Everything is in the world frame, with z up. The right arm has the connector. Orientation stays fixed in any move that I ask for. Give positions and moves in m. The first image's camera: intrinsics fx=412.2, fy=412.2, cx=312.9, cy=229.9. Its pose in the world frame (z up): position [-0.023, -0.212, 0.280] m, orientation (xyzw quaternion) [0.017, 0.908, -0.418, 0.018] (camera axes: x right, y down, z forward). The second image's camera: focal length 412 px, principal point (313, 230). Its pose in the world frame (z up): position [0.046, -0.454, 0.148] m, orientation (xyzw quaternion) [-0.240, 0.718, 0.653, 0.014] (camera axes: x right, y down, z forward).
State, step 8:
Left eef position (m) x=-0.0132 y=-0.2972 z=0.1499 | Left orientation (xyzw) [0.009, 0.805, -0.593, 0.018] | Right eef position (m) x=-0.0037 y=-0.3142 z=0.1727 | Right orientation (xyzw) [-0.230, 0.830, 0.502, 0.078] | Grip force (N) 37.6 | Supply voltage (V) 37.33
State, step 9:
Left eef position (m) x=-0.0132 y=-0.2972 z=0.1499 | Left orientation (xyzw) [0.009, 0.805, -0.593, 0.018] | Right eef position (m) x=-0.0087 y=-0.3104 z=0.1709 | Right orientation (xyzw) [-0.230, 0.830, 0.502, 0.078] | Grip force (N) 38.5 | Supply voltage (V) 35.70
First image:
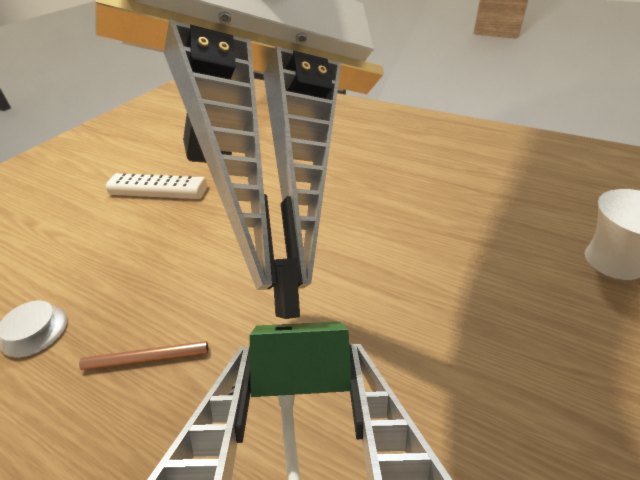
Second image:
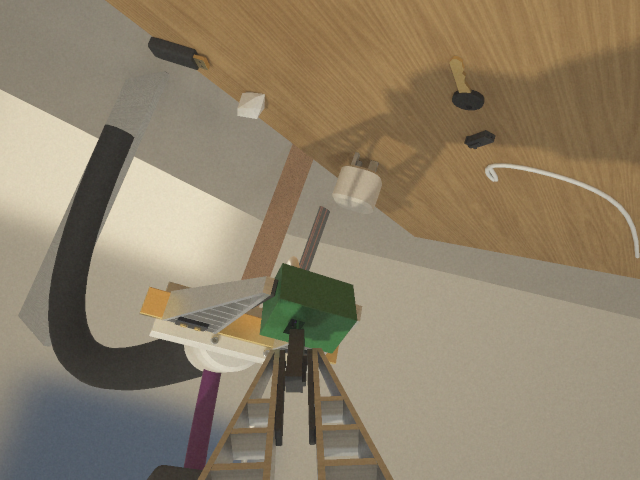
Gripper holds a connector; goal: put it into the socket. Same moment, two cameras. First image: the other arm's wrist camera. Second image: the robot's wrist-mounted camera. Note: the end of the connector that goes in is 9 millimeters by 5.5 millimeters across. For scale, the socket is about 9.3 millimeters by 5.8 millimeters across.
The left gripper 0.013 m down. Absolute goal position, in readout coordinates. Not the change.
x=-0.0132 y=-0.2972 z=0.1369
